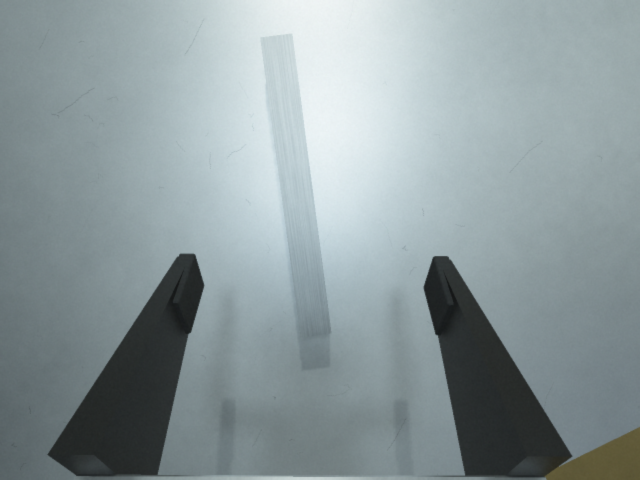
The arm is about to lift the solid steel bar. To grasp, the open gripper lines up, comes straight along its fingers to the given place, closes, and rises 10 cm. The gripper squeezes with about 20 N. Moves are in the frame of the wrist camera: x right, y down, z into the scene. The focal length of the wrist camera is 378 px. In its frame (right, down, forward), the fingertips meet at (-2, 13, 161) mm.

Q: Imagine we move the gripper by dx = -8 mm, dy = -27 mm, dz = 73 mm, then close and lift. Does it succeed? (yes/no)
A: yes

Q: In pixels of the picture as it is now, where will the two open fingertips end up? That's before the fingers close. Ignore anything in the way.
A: (224, 216) and (380, 218)

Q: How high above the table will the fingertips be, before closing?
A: 16 mm

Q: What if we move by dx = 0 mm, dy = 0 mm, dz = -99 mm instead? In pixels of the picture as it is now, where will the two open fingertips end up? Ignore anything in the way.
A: (7, 318) and (597, 323)

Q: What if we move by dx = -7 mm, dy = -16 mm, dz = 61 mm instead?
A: (220, 233) and (385, 235)
